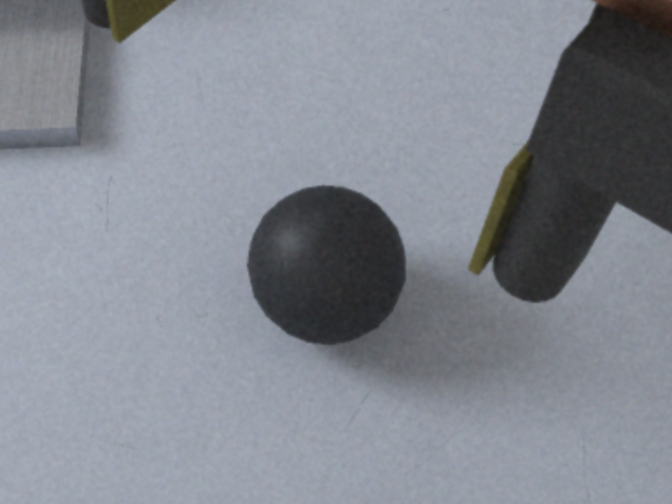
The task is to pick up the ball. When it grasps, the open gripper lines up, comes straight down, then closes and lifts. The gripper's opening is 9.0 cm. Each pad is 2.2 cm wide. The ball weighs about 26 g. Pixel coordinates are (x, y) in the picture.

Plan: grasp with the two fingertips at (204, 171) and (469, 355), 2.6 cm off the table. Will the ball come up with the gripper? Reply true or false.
true
